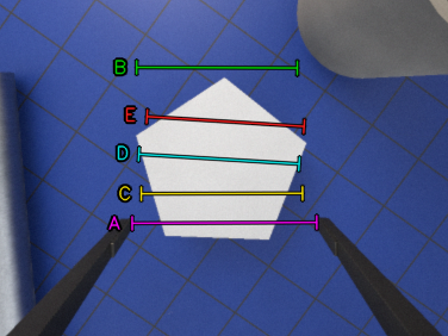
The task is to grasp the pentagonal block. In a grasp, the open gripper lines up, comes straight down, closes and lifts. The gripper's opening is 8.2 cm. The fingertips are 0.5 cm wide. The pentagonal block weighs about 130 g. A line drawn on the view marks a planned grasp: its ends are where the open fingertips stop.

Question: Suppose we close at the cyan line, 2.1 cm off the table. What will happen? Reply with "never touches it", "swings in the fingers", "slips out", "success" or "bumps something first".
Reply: success
